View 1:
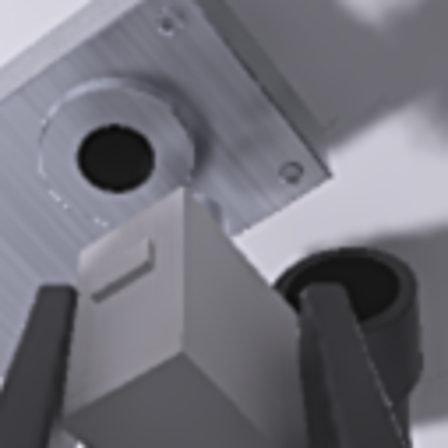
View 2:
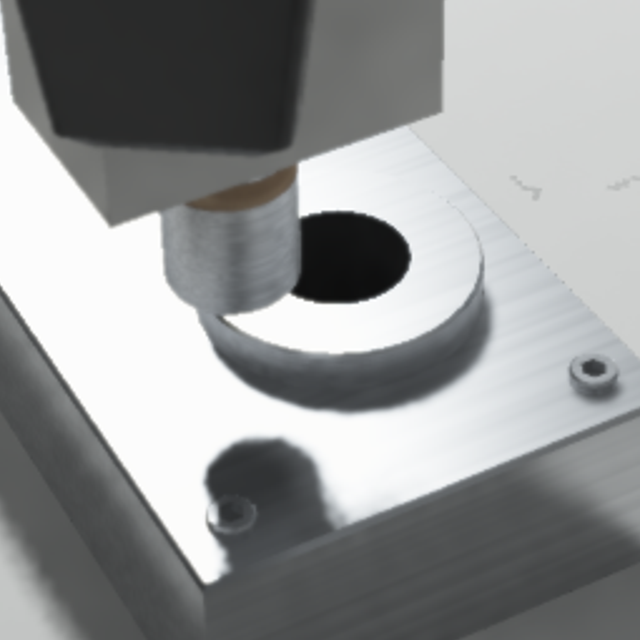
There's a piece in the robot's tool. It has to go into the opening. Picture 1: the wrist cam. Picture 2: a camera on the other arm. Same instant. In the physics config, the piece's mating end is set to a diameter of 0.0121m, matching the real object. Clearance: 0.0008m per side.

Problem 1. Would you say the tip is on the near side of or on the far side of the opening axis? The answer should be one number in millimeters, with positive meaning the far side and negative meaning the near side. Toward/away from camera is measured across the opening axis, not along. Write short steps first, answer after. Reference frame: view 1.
View 1: tip at (191, 221), opening at (115, 159)
View 2: tip at (232, 272), opening at (336, 256)
Let g be the gap along the axis, d the offset away from view 1's camera, and s the offset to the right in view 1
s ≈ 13.4 mm
In view 1 it looks 8.9 mm out along the axis: 0.49 g + 0.87 d - 0.06 s = 8.9
In view 2 it looks -1.3 mm out along the axis: 0.76 g + 0.13 d - 0.63 s = -1.3
Solving: g = 8.3 mm, d = 6.5 mm
=> 6.5
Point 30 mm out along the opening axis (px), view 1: (103, 258)
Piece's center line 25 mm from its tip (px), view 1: (191, 311)
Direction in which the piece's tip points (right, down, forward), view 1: [0.00, -0.48, 0.88]
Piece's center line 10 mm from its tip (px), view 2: (227, 182)
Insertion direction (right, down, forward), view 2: [0.08, 0.77, 0.63]
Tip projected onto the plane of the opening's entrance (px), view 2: (236, 342)
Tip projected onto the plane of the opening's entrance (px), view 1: (191, 196)
